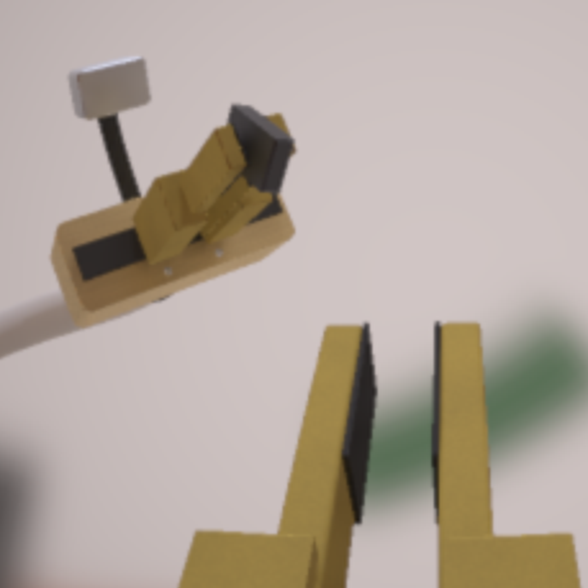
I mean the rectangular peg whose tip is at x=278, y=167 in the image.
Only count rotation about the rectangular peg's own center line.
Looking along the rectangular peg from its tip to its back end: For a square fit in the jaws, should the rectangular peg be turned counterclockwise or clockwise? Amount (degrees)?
16 degrees counterclockwise

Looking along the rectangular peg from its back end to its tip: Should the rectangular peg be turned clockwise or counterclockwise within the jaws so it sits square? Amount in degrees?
16 degrees clockwise
